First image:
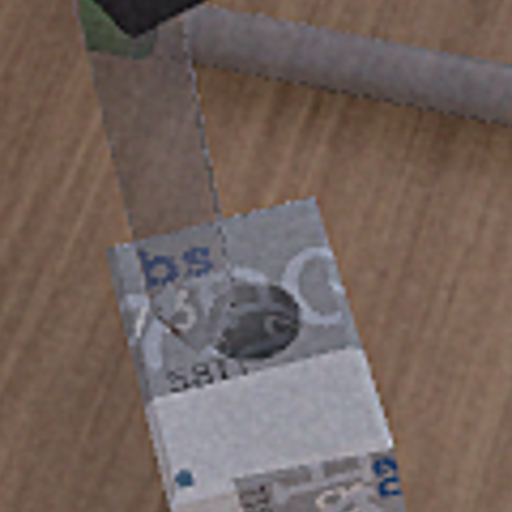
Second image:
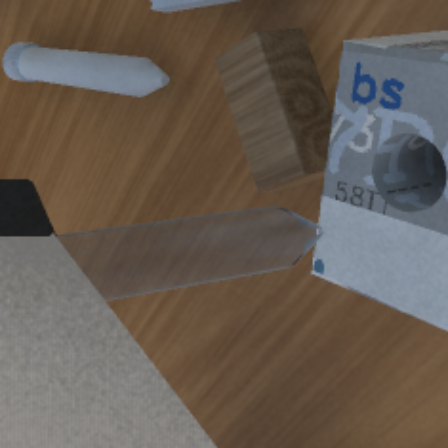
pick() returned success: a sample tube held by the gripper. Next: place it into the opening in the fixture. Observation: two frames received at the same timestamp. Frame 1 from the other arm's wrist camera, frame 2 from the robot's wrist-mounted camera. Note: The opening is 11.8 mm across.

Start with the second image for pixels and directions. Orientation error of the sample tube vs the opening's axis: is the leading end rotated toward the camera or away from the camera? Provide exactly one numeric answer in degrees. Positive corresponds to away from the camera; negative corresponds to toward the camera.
5

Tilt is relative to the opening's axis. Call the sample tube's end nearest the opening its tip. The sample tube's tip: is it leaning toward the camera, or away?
away

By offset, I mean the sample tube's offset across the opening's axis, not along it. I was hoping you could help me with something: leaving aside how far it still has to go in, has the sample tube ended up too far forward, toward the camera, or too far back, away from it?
back

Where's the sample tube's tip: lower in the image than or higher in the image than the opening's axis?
Lower
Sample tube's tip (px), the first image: (204, 349)
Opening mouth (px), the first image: (253, 321)
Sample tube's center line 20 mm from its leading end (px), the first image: (175, 221)
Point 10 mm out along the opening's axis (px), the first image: (238, 268)
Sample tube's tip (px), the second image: (315, 231)
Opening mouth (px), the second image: (407, 173)
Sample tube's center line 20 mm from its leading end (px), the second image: (220, 246)
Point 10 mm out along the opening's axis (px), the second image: (358, 181)
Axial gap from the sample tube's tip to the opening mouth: 10 mm
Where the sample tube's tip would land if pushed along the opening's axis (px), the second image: (361, 222)
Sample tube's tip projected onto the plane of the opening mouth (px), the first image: (220, 397)
